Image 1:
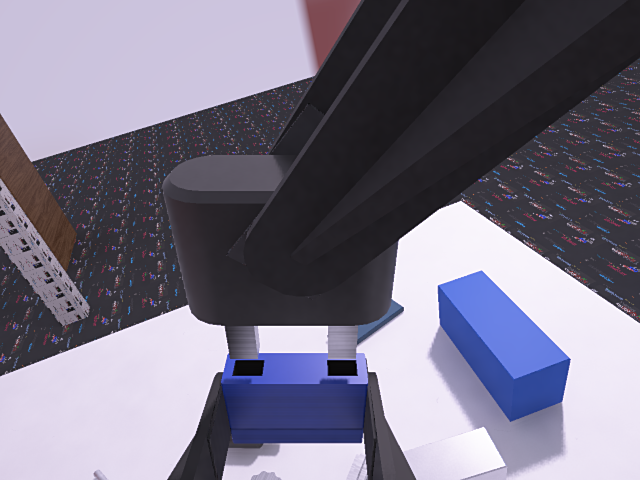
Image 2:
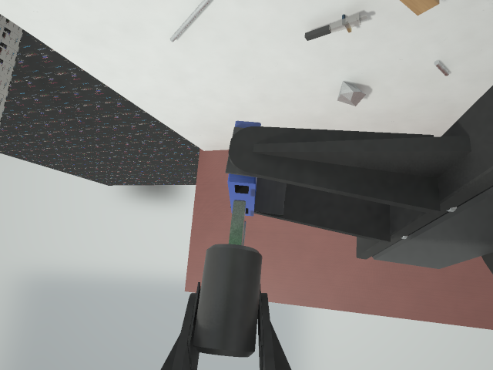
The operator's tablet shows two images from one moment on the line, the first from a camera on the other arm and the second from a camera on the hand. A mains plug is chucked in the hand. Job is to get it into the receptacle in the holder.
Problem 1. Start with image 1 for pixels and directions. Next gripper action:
It's lined up and straight, so push it straight in.
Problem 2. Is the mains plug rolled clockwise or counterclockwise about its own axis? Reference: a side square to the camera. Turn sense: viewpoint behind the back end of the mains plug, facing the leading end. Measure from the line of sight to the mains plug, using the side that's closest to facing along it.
clockwise
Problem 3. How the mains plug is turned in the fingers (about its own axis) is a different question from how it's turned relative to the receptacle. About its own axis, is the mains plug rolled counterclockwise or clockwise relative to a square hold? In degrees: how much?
0°
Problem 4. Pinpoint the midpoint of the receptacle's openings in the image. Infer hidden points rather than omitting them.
[295, 367]
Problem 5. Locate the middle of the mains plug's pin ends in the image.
[293, 353]
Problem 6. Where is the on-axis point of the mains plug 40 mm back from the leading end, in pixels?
[285, 198]
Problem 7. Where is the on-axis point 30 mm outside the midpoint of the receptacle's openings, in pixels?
[290, 265]
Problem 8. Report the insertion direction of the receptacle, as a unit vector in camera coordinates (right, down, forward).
[0.00, 0.83, 0.55]
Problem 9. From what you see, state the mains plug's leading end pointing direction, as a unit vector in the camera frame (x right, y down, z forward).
[0.00, 0.83, 0.55]
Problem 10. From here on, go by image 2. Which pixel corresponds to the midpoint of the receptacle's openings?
[242, 201]
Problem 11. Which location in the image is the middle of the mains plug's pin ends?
[240, 213]
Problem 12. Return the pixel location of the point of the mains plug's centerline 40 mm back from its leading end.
[227, 332]
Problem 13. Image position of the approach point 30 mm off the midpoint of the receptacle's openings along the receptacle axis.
[233, 284]
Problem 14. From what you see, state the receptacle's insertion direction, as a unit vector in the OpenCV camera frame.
[0.09, -0.91, 0.40]
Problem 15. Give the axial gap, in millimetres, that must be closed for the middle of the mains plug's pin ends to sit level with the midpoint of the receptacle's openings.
4.8 mm
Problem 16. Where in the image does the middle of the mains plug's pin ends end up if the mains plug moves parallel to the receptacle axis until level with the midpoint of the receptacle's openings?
[242, 201]
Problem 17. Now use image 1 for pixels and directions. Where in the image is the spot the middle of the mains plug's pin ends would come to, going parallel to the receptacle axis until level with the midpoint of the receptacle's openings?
[294, 367]
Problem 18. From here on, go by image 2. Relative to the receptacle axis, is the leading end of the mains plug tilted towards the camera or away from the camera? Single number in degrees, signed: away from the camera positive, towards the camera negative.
0
